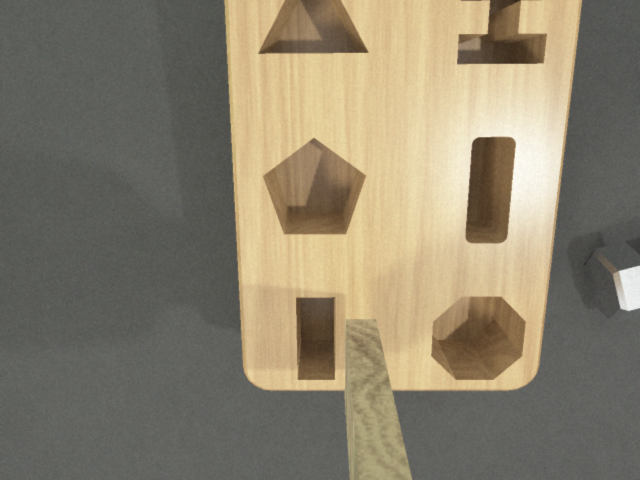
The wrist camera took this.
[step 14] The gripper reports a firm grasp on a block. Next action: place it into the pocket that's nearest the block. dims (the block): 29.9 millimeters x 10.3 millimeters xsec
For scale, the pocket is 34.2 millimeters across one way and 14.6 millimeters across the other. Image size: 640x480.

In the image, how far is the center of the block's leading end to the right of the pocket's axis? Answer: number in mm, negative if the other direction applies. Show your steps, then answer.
Leading end at (359, 358), pocket at (316, 339)
Gap along the axis ≈ 19.5 mm
Pushed straight in, it lands at (356, 333)
Its miss has a component of 40.8 px right
Scale that way ≈ 2.65 px/mm
Offset = 40.8 / 2.65 = 15.4 mm
=> +15.4

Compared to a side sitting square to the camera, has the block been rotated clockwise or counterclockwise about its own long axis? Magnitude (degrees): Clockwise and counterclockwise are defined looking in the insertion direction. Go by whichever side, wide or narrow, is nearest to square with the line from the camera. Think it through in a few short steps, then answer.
Across its leading end, its midline runs from (344, 358) to (375, 358)
Square to the camera, that would run from (345, 360) to (374, 357)
So it's rolled about 7° clockwise
=> 7° clockwise

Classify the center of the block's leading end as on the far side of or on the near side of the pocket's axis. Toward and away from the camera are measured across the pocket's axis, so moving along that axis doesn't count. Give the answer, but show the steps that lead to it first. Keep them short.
Leading end at (359, 358), pocket at (316, 339)
Gap along the axis ≈ 19.5 mm
Pushed straight in, it lands at (356, 333)
Its miss has a component of 3.9 px to the near side
Scale that way ≈ 2.42 px/mm
Offset = 3.9 / 2.42 = 1.6 mm
=> near side
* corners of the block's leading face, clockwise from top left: (345, 318), (376, 318), (374, 397), (344, 397)
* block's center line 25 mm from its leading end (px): (365, 400)
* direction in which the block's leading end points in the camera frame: [0.01, -0.27, 0.96]
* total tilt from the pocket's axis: 0°
